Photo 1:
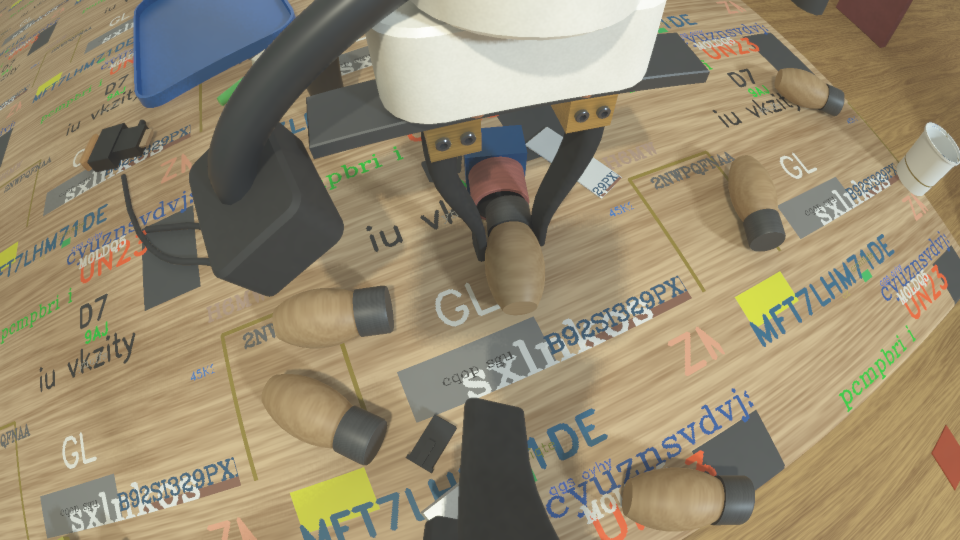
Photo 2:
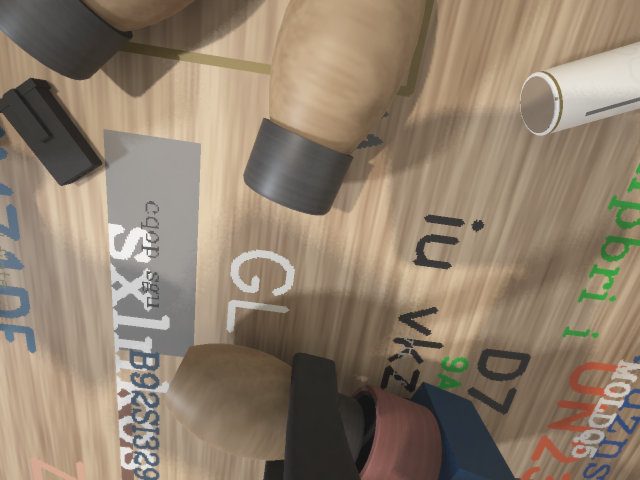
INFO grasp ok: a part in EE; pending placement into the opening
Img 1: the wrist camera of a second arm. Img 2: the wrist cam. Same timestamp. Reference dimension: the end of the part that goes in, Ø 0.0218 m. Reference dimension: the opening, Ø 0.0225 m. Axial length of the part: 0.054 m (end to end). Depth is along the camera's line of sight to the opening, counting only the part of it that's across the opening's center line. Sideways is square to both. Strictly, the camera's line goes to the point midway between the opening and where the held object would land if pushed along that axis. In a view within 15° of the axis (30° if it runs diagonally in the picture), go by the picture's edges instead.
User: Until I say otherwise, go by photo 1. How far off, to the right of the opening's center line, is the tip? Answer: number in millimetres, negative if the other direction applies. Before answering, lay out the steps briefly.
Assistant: Tip at [507, 207], opening at [501, 205]
Gap along the axis ≈ 1.4 mm
Pushed straight in, it lands at [506, 205]
Its miss has a component of 5.7 px to the right
Scale that way ≈ 2.04 px/mm
Offset = 5.7 / 2.04 = 2.8 mm
Final answer: 2.8
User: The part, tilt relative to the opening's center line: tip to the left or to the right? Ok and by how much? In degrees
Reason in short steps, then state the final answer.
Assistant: Tip at [507, 207]
50 mm back along its center line: [519, 301]
If it were straight, that would be at [522, 301]
The difference has a component of 2.8 px to the left
At about 2.27 px/mm, that's 2.8 / 2.27 = 1.2 mm
Its rear end leans asin(1.2 / 50) = 1° that way, so its tip points to the right
Final answer: 1° right
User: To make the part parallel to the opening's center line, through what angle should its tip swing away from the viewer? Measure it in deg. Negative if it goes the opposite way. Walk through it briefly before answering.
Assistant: Tip at [507, 207]
50 mm back along its center line: [519, 301]
If it were straight, that would be at [522, 301]
The difference has a component of 0.5 px toward the viewer
At about 0.88 px/mm, that's 0.5 / 0.88 = 0.6 mm
Its rear end leans asin(0.6 / 50) = 1° that way, so its tip points away from the viewer
Final answer: -1
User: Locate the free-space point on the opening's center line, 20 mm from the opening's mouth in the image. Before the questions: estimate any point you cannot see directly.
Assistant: [506, 240]
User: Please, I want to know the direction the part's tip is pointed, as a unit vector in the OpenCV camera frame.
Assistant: [-0.09, -0.88, 0.47]
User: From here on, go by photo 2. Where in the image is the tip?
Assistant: [346, 437]
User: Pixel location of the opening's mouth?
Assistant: [355, 432]
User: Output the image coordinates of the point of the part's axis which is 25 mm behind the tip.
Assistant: [271, 408]
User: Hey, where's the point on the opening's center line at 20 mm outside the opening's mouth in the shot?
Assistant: [294, 410]
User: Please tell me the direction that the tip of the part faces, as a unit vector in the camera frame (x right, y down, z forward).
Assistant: [0.89, 0.42, 0.16]
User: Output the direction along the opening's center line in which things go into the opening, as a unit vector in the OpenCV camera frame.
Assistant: [0.90, 0.40, 0.14]
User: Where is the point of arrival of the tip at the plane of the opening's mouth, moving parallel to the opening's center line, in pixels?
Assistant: [350, 439]
